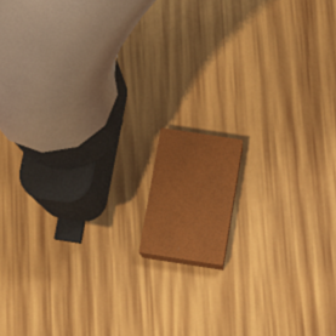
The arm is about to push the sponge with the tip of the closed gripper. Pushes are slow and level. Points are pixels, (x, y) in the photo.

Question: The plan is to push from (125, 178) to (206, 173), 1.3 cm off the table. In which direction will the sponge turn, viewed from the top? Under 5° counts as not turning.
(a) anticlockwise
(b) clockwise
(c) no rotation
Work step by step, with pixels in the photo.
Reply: In the photo, it goes mostly right.
The center of mass is at (192, 199).
The push's line passes above the center of mass.
Pushing right, above the center of mass, turns it clockwise.
Answer: b
